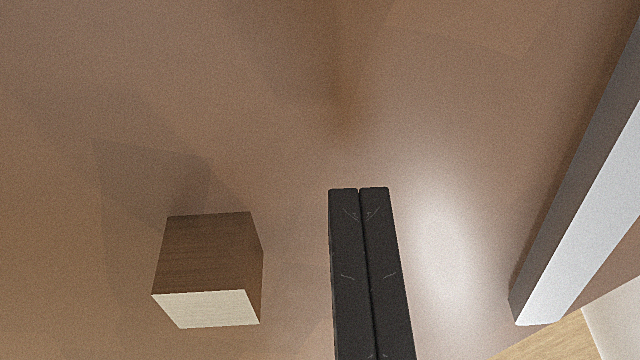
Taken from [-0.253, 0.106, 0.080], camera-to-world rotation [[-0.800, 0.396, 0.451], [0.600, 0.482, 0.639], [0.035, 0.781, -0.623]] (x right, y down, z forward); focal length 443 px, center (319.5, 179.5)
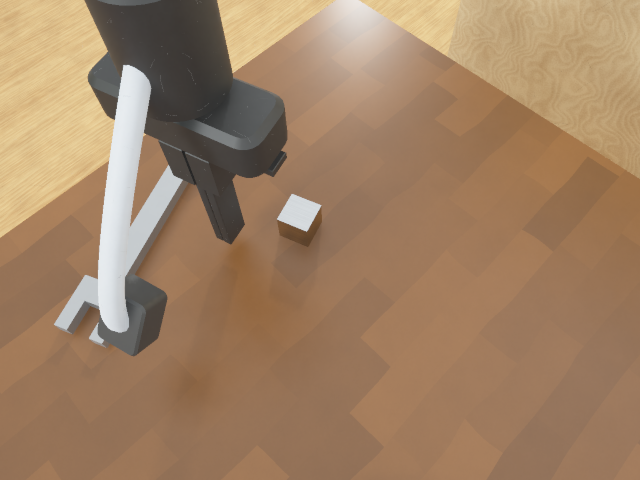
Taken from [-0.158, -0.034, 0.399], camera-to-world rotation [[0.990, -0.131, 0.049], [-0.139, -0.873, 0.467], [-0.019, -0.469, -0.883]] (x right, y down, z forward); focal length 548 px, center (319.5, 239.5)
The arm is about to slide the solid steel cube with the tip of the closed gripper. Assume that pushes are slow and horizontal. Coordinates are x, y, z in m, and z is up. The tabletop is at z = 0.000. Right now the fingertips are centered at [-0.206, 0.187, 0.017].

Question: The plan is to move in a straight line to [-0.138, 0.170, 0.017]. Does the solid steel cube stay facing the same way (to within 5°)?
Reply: No

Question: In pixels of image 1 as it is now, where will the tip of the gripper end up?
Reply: [135, 271]
